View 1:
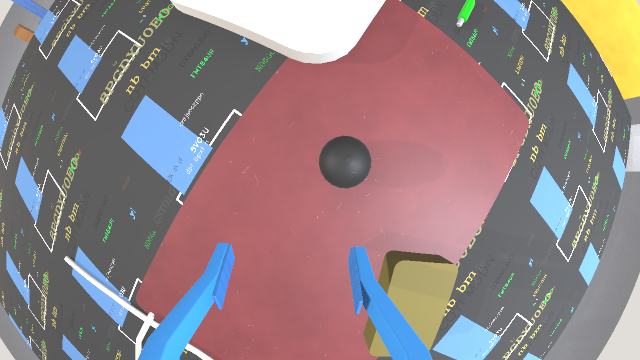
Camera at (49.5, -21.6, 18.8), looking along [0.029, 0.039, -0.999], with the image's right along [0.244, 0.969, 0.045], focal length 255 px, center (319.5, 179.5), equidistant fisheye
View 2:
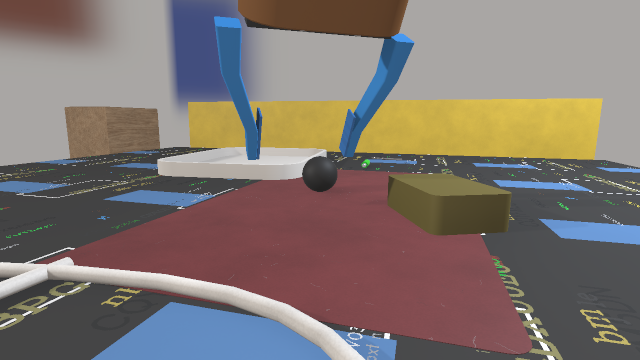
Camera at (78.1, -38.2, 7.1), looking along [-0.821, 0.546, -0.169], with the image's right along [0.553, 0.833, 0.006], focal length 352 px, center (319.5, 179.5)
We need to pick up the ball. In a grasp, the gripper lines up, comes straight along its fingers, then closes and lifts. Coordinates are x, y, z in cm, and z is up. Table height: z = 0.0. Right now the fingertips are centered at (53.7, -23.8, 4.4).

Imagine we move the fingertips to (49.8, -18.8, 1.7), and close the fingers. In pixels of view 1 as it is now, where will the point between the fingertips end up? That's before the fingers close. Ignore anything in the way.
(350, 168)

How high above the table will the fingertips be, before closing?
1.7 cm

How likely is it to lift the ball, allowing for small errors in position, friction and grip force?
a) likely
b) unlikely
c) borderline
a
